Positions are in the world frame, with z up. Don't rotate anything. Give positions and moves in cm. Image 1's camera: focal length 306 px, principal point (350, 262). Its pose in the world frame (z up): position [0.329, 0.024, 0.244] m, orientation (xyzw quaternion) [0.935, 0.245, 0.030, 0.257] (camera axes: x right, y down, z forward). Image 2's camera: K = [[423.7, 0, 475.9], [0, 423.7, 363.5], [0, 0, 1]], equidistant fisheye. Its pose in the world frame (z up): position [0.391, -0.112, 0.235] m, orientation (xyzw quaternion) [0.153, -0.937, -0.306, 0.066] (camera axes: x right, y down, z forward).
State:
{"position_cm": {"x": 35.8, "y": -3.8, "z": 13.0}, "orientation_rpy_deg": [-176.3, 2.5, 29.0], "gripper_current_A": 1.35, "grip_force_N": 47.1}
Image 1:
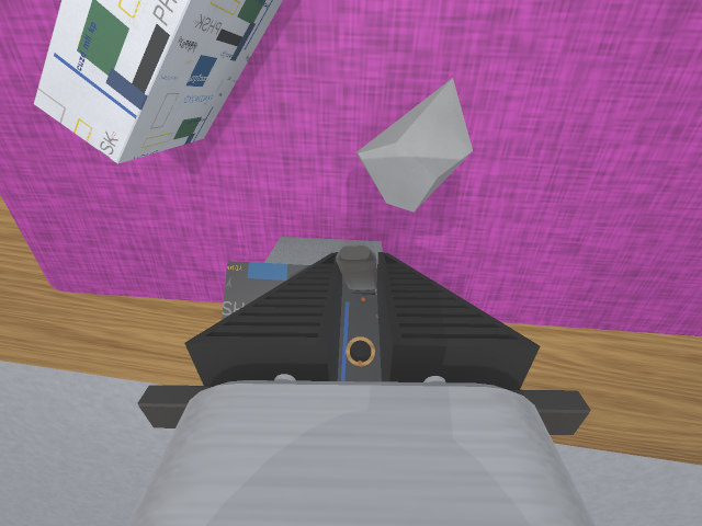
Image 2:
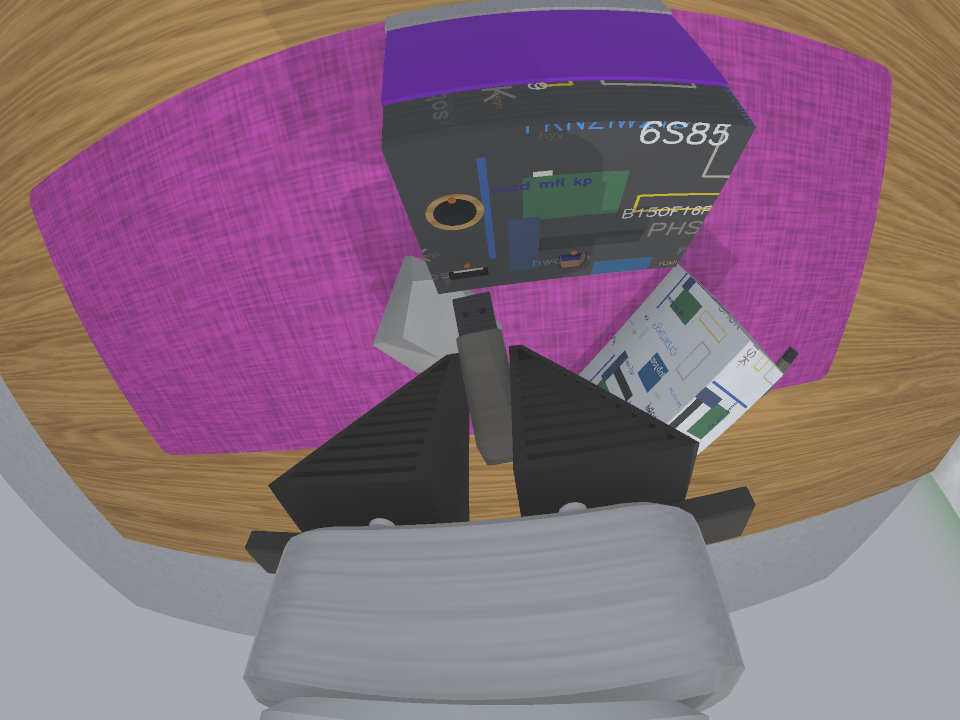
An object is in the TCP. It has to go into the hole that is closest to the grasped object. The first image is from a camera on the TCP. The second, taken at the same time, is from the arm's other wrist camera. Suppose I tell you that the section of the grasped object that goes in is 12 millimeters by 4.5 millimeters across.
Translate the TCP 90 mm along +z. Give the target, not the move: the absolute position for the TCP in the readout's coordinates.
{"x": 35.8, "y": -3.8, "z": 22.0}

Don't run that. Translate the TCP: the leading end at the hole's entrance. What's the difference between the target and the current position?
{"x": 0.2, "y": -0.4, "z": -0.7}
